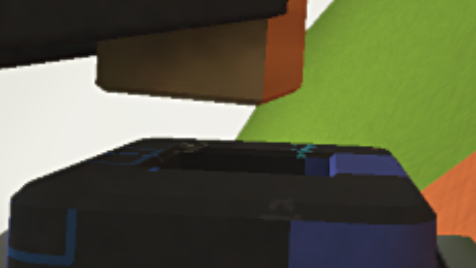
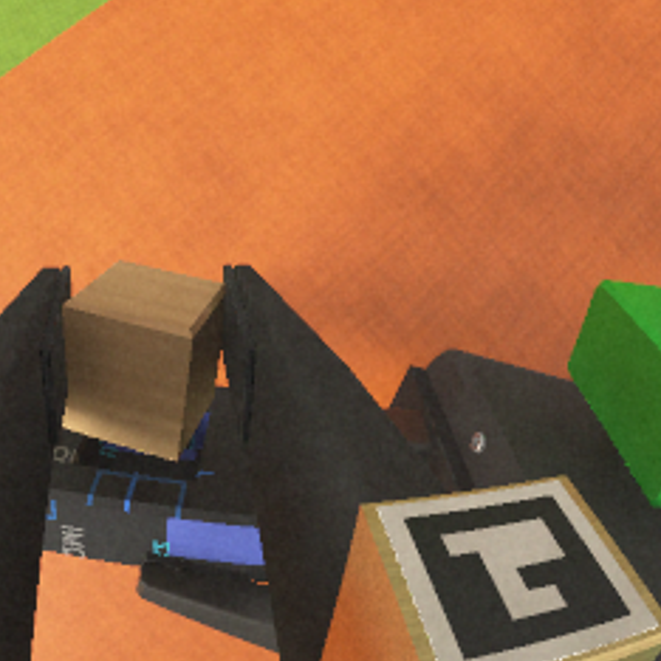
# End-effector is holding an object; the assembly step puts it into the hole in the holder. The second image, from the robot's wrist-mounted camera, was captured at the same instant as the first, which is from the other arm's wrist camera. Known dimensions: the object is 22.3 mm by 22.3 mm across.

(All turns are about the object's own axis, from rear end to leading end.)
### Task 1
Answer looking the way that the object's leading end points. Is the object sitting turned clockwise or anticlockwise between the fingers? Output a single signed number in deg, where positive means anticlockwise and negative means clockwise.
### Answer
-21

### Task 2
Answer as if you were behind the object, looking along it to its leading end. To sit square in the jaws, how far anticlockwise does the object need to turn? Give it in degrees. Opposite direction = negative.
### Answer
21

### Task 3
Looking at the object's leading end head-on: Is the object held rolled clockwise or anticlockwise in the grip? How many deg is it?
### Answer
21 degrees anticlockwise
